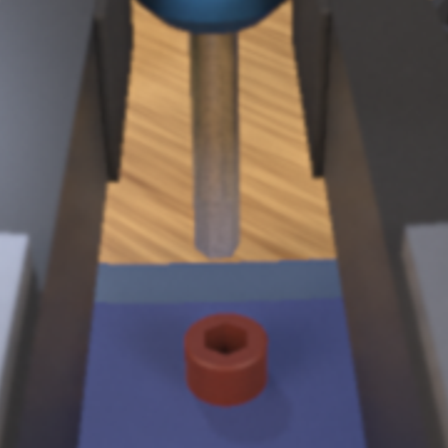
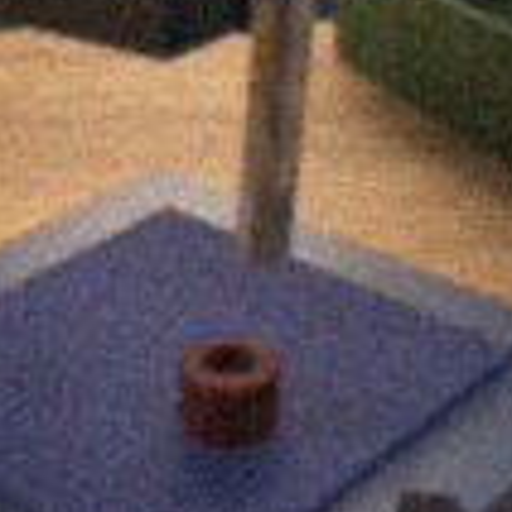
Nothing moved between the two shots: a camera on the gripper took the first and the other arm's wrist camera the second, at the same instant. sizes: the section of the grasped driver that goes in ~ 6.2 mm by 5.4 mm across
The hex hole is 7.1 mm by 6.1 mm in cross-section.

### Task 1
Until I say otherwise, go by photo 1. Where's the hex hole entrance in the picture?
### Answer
(226, 338)
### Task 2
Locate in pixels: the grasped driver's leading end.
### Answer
(217, 248)
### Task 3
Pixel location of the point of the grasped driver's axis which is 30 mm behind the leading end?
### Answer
(213, 56)
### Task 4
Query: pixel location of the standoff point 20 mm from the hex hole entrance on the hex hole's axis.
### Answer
(224, 234)
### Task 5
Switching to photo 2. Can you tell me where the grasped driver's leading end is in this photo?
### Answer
(261, 255)
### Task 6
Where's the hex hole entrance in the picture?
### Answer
(230, 360)
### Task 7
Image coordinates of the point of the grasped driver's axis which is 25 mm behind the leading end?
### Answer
(280, 49)
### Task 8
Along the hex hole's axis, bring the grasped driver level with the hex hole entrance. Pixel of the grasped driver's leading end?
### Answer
(256, 366)
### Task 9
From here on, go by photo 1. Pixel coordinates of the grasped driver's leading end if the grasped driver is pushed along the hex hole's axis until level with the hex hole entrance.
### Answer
(219, 324)
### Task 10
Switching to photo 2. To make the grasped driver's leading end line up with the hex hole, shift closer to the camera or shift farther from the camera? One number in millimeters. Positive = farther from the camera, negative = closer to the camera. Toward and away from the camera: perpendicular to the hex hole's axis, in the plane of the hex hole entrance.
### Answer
1.1
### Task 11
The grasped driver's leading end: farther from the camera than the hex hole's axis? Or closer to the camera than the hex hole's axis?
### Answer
Closer
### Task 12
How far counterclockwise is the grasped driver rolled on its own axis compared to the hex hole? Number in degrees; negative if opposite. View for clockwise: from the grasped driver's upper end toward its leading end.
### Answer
-21.2
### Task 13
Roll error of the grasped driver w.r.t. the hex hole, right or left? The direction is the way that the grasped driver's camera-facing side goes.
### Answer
Left
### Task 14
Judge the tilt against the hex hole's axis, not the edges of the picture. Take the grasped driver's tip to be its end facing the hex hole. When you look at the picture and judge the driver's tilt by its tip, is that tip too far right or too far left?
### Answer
The tip is too far left.
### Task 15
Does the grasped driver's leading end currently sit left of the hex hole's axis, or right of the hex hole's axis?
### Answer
Right
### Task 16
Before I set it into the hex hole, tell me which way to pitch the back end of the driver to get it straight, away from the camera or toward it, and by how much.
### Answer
Away from the camera by 1.6°
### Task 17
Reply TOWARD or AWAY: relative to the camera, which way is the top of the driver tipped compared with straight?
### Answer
TOWARD
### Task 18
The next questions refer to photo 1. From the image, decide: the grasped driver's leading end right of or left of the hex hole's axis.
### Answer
Left
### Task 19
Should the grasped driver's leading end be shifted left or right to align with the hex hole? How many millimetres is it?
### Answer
Right, 1.0 mm
